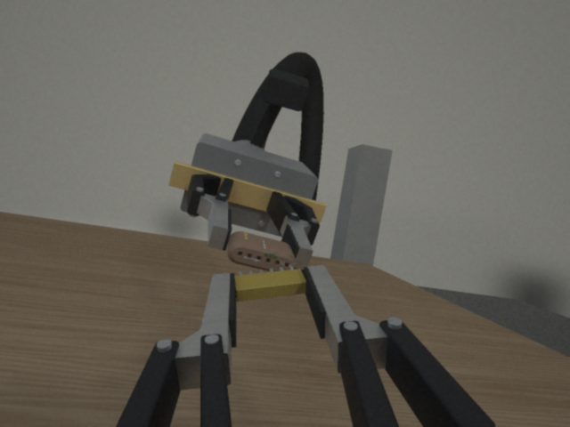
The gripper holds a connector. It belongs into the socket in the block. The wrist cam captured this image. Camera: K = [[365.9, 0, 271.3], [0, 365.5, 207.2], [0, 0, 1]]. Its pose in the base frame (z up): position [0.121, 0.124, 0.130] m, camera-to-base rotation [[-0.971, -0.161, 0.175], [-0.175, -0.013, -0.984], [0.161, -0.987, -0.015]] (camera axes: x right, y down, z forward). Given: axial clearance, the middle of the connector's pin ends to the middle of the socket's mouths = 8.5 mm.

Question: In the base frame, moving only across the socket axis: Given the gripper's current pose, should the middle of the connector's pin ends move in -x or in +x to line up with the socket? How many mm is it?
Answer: 0.5 mm +x
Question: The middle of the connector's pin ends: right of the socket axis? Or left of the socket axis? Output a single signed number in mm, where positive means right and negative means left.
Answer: 0.0
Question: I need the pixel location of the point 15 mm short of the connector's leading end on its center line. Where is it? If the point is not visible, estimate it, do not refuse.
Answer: [270, 286]
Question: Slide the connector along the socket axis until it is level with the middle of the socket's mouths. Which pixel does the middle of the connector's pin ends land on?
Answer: [264, 262]
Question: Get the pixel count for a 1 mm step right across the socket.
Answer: 1.9
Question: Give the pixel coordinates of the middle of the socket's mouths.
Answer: [263, 259]
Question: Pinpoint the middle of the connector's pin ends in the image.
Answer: [265, 270]
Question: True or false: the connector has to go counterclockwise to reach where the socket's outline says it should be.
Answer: False.
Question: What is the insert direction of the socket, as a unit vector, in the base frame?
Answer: [0.32, -0.91, 0.27]
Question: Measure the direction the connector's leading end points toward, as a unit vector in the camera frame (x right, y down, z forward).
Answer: [-0.15, -0.32, 0.94]
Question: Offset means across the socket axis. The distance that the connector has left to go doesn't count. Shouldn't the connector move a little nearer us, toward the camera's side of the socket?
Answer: Yes
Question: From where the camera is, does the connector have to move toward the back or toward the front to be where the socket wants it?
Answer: front
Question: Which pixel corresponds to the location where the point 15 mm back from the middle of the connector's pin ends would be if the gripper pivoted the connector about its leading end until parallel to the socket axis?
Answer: [269, 285]
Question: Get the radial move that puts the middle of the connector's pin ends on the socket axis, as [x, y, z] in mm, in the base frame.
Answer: [0.5, 0.7, 1.6]
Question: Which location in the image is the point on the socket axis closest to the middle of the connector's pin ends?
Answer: [265, 267]
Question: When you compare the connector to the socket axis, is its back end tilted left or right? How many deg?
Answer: 2° right
